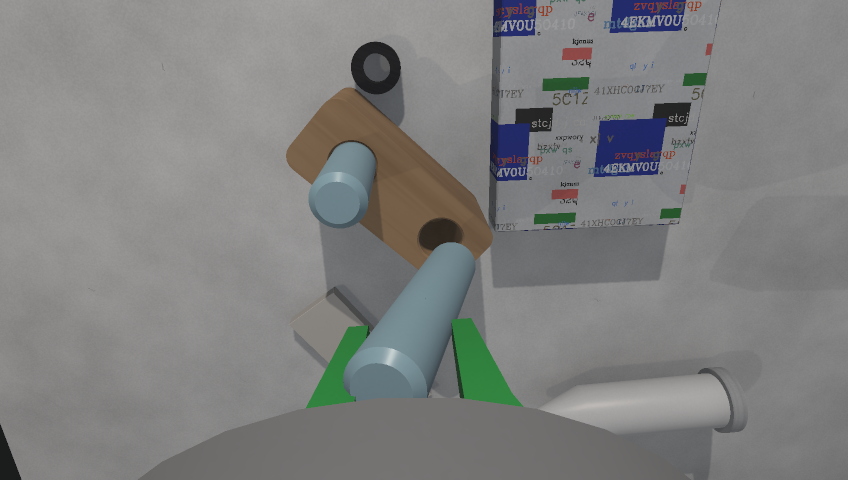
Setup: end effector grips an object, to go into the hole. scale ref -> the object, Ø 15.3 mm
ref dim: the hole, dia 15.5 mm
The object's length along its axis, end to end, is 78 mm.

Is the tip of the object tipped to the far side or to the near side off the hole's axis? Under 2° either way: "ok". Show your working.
Tip at [453, 263]
50 mm back along its center line: [418, 326]
If it were straight, that would be at [474, 357]
The difference has a component of 36.5 px to the near side
At about 3.69 px/mm, that's 36.5 / 3.69 = 9.9 mm
Its rear end leans asin(9.9 / 50) = 11° that way, so its tip points to the far side
So: far side

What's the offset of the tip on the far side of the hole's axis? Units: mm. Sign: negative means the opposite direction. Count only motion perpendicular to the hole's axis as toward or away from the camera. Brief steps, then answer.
Tip at [453, 263], hole at [440, 239]
Gap along the axis ≈ 15.0 mm
Pushed straight in, it lands at [448, 245]
Its miss has a component of 6.8 px to the far side
Scale that way ≈ 2.59 px/mm
Offset = 6.8 / 2.59 = 2.6 mm
So: 2.6

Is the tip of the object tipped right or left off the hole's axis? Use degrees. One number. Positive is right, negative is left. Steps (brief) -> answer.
Tip at [453, 263]
50 mm back along its center line: [418, 326]
If it were straight, that would be at [474, 357]
The difference has a component of 48.1 px left
At about 4.4 px/mm, that's 48.1 / 4.4 = 10.9 mm
Its rear end leans asin(10.9 / 50) = 13° that way, so its tip points right
So: 13

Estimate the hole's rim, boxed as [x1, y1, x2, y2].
[419, 219, 462, 259]

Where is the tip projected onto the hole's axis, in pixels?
[444, 257]
